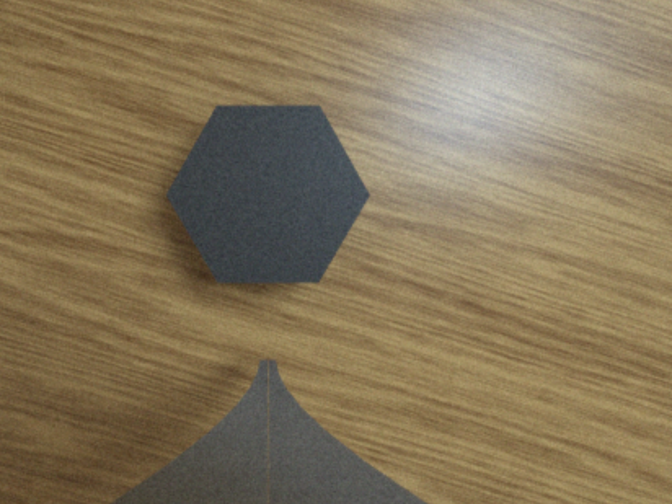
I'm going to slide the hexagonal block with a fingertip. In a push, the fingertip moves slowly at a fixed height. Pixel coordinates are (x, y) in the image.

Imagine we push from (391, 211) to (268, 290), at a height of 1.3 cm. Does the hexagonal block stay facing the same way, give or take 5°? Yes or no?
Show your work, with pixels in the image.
In the image, it goes mostly left.
The center of mass is at (268, 196).
The push's line passes below the center of mass.
Pushing left, below the center of mass, turns it clockwise.
Answer: No
